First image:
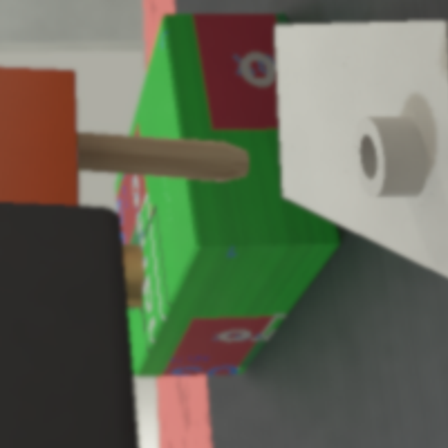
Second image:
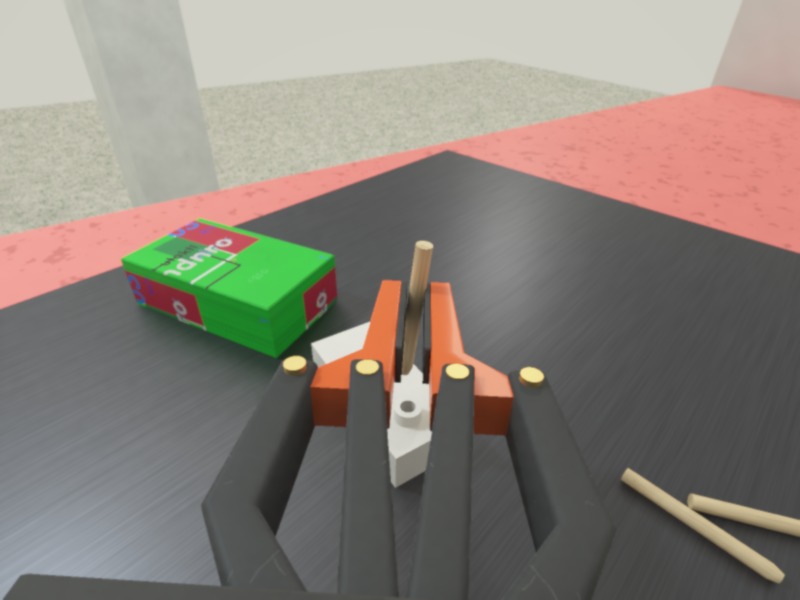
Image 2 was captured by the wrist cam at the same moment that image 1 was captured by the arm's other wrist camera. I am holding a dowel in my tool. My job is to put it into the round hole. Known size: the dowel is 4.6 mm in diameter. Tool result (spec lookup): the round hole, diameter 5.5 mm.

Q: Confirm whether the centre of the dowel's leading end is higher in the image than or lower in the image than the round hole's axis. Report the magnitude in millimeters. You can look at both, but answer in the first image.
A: lower, 1 mm
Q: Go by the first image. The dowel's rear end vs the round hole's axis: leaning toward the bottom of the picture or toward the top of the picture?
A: up
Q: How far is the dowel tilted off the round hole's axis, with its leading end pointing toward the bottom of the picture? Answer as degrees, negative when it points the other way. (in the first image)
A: +5
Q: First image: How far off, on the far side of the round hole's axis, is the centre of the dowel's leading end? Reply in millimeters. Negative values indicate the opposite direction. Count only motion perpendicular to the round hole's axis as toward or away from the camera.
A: +2
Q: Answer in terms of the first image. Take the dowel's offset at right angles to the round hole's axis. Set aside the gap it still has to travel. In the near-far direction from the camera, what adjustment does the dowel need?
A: Move it nearer the camera.
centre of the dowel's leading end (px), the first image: [244, 163]
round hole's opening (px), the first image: [368, 156]
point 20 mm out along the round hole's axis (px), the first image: [207, 159]
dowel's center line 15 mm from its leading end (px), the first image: [125, 154]
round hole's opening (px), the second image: [407, 406]
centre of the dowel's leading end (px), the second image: [404, 372]
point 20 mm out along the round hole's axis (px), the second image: [409, 362]
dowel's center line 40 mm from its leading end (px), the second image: [421, 264]
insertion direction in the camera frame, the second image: [-0.02, 0.81, 0.58]
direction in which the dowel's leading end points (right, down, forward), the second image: [-0.11, 0.82, 0.56]
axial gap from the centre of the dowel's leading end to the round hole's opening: 15 mm
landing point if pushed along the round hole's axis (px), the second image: [403, 404]
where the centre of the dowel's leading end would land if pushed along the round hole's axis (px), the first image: [363, 161]
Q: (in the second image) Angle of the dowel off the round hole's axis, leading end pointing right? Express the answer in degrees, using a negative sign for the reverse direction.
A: -5
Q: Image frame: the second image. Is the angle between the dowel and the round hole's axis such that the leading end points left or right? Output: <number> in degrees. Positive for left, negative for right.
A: +5
